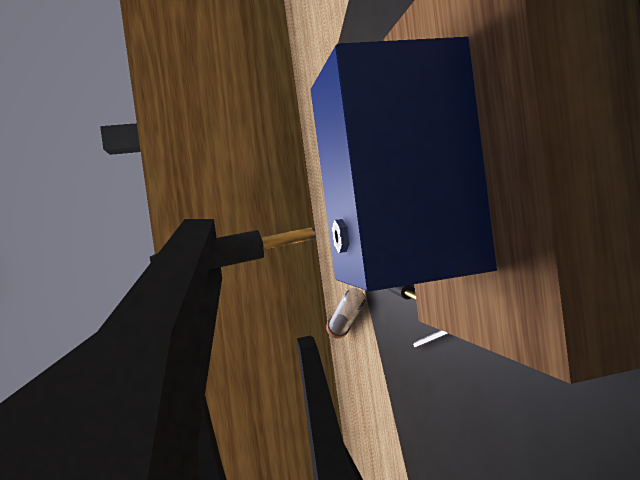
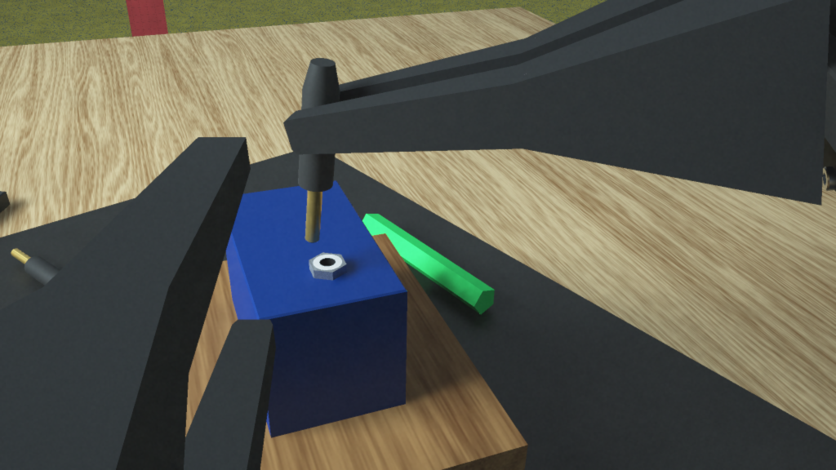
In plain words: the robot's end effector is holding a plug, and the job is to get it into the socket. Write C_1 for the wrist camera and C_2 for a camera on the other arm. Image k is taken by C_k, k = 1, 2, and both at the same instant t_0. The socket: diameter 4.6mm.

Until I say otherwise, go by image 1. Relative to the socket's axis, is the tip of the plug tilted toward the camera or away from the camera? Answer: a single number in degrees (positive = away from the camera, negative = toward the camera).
5
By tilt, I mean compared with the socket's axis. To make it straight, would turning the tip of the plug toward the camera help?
Yes
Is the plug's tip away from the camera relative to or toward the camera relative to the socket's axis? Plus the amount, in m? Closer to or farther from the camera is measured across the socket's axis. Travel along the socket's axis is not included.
0.004 m away
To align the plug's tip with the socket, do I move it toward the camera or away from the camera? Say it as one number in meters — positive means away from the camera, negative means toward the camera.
-0.004
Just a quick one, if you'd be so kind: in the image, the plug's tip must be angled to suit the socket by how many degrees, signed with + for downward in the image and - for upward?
+4°
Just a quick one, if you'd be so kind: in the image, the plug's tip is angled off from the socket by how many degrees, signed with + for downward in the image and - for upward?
-4°
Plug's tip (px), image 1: [313, 233]
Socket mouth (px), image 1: [336, 236]
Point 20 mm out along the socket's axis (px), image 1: [275, 244]
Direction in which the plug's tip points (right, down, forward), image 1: [0.94, -0.20, 0.28]
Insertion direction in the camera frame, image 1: [0.97, -0.13, 0.20]
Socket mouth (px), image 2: [327, 262]
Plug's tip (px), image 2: [312, 240]
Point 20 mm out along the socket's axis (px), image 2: [324, 199]
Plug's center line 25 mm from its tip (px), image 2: [317, 159]
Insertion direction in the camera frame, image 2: [-0.02, 0.86, 0.51]
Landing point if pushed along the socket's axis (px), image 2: [313, 260]
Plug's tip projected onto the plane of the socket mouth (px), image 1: [333, 230]
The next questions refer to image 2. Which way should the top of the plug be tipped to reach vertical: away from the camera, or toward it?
away
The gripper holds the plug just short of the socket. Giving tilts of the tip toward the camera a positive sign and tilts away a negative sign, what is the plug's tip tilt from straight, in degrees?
-3°
